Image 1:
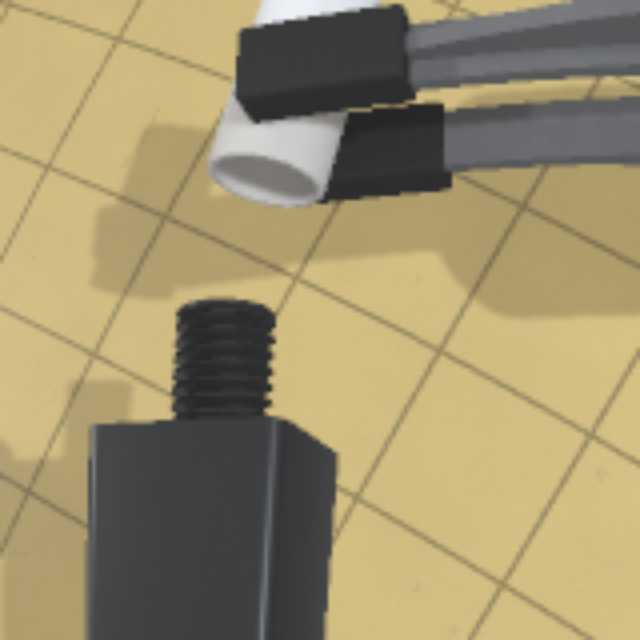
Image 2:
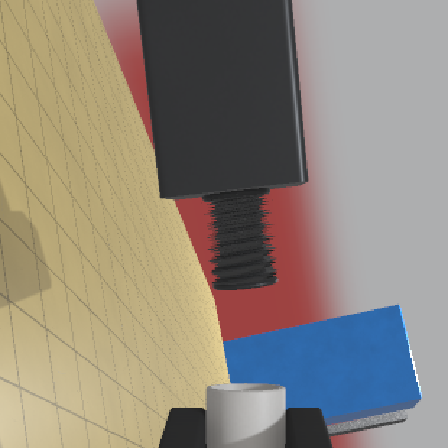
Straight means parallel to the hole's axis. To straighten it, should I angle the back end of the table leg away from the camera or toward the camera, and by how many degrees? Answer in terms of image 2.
Away from the camera, 10 degrees

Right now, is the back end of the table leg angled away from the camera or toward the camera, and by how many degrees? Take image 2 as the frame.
Toward the camera, 10 degrees

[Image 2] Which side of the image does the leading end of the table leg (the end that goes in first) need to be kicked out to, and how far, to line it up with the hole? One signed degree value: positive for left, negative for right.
6°
